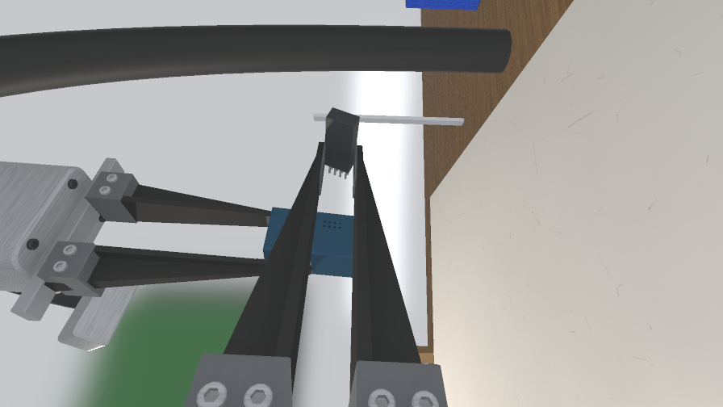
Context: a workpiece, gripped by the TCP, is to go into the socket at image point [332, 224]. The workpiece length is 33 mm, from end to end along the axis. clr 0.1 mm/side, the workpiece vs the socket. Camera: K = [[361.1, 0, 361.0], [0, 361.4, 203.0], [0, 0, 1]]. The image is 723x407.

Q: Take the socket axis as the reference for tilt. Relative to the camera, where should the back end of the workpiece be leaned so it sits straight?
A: Away from the camera

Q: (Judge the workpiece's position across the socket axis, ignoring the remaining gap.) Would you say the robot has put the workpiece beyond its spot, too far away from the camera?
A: Yes

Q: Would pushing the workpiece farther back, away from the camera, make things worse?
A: Yes

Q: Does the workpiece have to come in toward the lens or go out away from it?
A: in

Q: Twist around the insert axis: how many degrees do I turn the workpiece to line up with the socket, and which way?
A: 19°, counterclockwise

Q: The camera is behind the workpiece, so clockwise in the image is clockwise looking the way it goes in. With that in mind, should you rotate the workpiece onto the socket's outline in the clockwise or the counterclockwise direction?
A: Rotate it in the counterclockwise direction.

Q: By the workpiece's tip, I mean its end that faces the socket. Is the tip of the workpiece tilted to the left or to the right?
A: The tip is tilted to the right.

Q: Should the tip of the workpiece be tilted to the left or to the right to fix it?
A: The tip should be tilted to the left.

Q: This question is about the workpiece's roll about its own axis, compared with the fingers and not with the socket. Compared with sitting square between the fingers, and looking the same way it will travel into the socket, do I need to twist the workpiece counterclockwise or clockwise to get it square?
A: counterclockwise

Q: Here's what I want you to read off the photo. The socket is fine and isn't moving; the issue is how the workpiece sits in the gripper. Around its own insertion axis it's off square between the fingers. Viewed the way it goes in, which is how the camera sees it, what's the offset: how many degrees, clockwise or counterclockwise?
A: 20 degrees clockwise

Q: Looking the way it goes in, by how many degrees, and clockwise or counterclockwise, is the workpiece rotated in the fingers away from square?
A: It's rotated 20° clockwise away from square.
